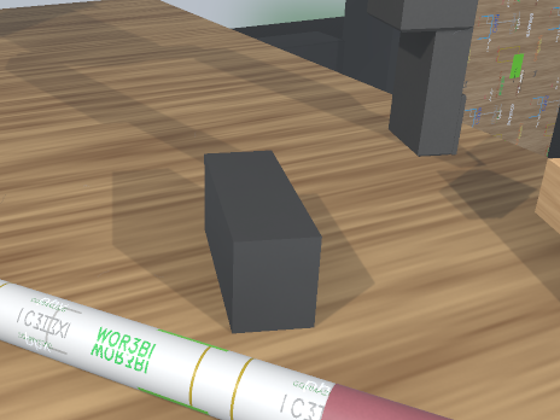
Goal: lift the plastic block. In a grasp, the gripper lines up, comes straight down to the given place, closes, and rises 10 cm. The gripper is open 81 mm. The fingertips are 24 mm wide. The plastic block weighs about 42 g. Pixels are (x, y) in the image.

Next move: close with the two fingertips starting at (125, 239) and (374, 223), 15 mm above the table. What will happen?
It's held firmly, and lifts cleanly.
